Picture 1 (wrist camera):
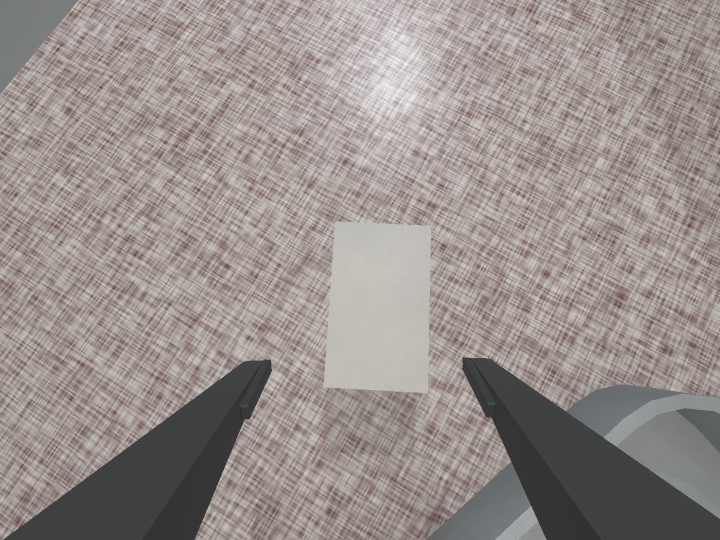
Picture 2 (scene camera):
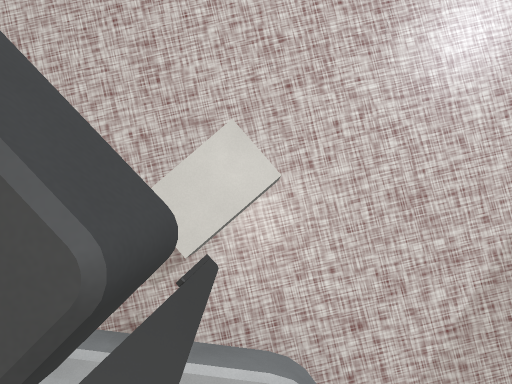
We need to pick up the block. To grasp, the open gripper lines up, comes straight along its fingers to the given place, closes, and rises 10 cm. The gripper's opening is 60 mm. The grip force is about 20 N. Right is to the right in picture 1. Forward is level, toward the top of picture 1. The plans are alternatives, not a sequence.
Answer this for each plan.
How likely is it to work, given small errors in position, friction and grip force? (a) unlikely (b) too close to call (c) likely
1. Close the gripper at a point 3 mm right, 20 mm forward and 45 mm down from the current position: c
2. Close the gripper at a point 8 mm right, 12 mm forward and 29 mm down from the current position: b
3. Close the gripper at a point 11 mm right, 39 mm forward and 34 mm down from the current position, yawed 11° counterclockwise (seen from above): c
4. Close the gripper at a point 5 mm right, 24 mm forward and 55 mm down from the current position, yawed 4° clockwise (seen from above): c
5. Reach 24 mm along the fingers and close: a
